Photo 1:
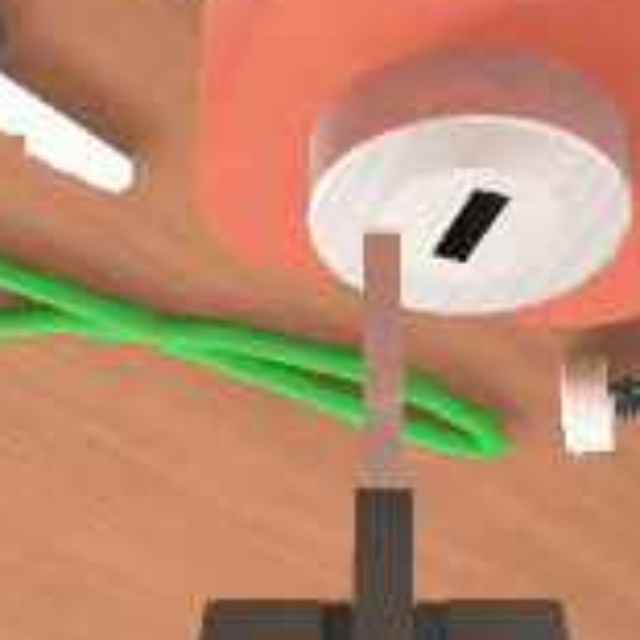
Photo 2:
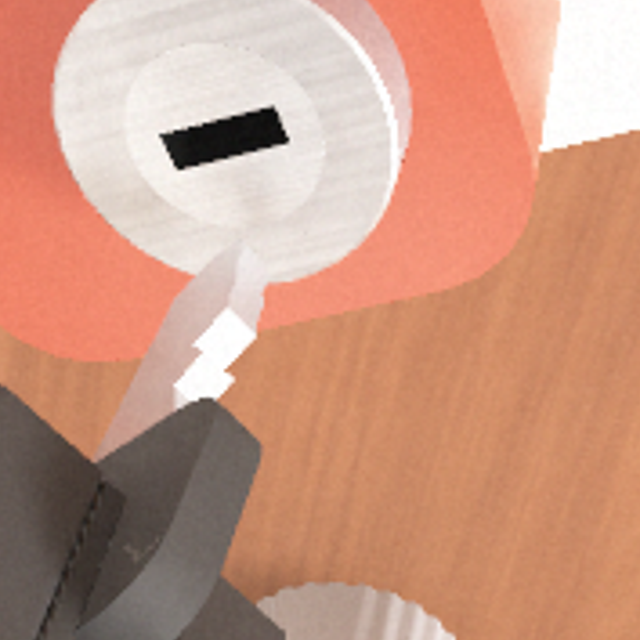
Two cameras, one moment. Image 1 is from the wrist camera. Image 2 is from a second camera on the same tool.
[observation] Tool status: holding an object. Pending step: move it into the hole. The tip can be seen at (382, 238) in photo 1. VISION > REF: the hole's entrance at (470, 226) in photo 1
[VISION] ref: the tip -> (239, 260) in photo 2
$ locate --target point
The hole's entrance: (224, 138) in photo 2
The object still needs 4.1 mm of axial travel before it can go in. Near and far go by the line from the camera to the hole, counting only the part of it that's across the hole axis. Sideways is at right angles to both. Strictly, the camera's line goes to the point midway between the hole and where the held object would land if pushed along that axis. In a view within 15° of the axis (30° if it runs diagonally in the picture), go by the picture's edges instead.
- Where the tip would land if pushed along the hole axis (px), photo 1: (382, 195)
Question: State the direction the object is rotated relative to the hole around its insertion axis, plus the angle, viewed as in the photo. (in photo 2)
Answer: counterclockwise, 21°
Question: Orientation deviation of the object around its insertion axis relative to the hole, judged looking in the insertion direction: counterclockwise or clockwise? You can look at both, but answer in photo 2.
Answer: counterclockwise
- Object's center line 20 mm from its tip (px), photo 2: (168, 416)
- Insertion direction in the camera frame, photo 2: [0.05, -0.59, 0.80]
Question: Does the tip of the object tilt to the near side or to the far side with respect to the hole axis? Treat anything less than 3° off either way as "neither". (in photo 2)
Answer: neither
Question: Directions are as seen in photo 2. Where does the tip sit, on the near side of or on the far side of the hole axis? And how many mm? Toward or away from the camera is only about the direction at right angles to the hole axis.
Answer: Far side, 6 mm
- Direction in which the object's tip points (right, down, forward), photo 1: [0.00, -0.87, 0.49]
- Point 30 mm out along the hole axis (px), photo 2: (101, 364)
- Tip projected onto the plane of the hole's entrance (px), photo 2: (251, 233)
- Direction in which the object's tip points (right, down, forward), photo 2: [0.05, -0.59, 0.80]
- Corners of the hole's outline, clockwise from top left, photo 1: (475, 187), (512, 196), (465, 262), (430, 254)
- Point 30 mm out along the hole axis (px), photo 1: (482, 563)
